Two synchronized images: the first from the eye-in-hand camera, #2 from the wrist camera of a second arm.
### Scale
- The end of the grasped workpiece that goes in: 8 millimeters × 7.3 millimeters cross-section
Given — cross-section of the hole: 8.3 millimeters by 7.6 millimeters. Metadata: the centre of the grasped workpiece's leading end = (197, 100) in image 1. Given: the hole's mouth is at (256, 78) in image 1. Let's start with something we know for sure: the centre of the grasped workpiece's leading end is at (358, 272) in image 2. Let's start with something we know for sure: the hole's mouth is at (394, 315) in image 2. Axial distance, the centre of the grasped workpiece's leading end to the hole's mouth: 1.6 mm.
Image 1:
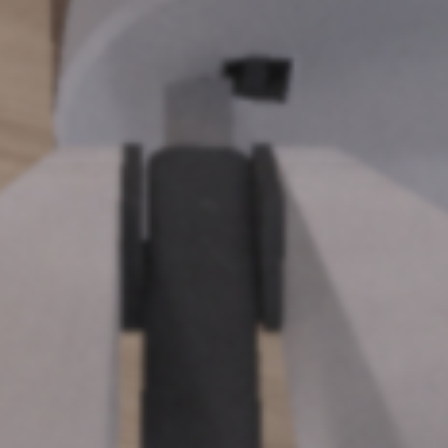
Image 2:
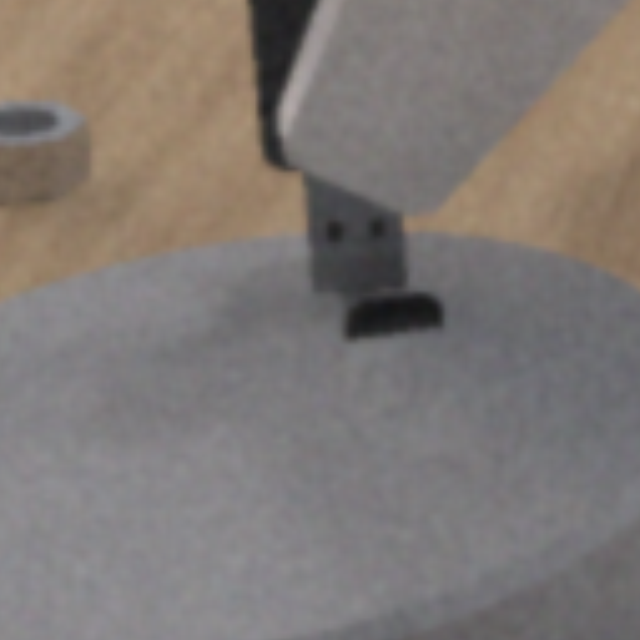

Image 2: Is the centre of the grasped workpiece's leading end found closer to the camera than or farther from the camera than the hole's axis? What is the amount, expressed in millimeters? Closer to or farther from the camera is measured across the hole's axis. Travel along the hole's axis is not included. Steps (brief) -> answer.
Image 2: tip at (358, 272), hole at (394, 315)
Image 1: tip at (197, 100), hole at (256, 78)
Let g be the gap along the axis, d the offset away from image 2's camera, and s the offset to the right in image 2
s ≈ -2.4 mm
In image 2 it looks 4.0 mm out along the axis: 0.91 g + 0.4 d = 4.0
In image 1 it looks -6.5 mm across the axis (right is positive): -1.0 d + 0.04 s = -6.5
Solving: g = 1.6 mm, d = 6.4 mm
Final answer: 6.4 mm farther
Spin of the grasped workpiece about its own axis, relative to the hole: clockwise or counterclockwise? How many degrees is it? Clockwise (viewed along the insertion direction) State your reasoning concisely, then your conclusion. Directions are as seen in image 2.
Across its tip, its midline runs from (311, 276) to (405, 268)
Matched to the hole, that would run from (311, 276) to (405, 269)
So it's rolled about 2° counterclockwise
Final answer: 2° counterclockwise
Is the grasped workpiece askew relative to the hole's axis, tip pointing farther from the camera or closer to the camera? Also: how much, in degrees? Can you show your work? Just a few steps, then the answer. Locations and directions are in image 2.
If it were straight, the grasped workpiece would be seen about 67° from end-on
It's seen about 64° from end-on
Its rear end leans 67 - 64 = 3° closer to the camera, so its tip points farther from the camera
Final answer: 3° farther
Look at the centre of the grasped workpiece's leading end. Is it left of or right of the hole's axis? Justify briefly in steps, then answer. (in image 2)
Tip at (358, 272), hole at (394, 315)
Gap along the axis ≈ 1.6 mm
Pushed straight in, it lands at (361, 289)
Its miss has a component of 28.5 px left
Scale that way ≈ 11.88 px/mm
Offset = 28.5 / 11.88 = 2.4 mm
Final answer: Left
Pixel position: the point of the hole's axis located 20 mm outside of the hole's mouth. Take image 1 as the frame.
(252, 235)
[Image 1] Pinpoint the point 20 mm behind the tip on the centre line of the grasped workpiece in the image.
(197, 249)
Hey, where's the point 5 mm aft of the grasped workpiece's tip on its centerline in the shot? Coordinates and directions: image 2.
(354, 219)
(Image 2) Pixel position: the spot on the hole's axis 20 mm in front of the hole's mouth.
(358, 91)
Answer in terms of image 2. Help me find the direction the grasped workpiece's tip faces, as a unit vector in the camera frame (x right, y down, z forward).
[0.06, 0.87, 0.48]
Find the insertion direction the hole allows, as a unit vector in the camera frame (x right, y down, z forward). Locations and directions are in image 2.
[0.14, 0.88, 0.44]
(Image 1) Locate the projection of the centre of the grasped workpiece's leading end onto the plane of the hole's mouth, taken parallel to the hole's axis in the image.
(197, 89)
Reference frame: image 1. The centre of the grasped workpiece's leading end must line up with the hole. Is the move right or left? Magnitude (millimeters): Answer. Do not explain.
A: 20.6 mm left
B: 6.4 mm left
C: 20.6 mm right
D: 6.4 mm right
D
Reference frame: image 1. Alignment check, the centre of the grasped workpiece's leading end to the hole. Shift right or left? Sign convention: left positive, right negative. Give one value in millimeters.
-6.4
